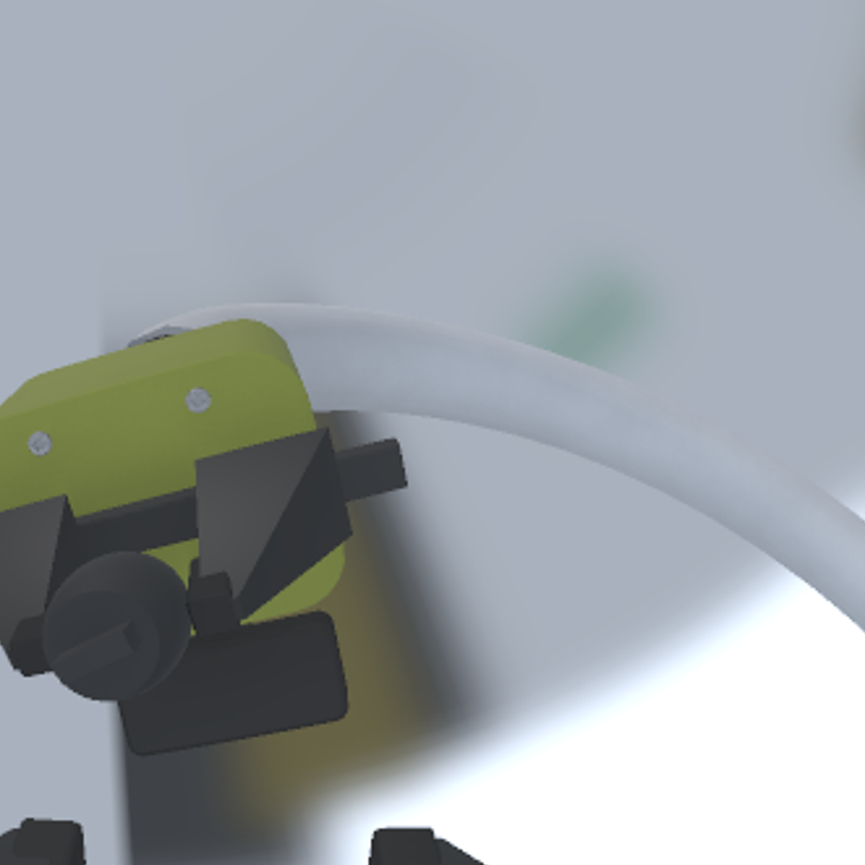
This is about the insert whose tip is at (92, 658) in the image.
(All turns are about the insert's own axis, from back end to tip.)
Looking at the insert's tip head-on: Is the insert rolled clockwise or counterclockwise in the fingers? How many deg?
Counterclockwise, 12.4 degrees
